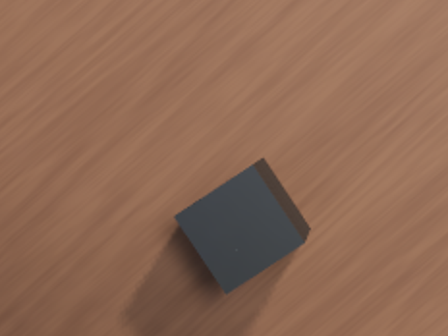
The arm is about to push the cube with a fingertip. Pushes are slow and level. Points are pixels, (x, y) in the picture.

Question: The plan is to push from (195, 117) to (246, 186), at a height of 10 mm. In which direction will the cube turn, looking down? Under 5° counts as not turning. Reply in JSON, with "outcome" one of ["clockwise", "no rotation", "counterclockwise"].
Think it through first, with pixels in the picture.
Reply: In the picture, it goes mostly down.
The center of mass is at (245, 222).
The push's line passes right of the center of mass.
Pushing down, right of the center of mass, turns it clockwise.
Answer: {"outcome": "clockwise"}
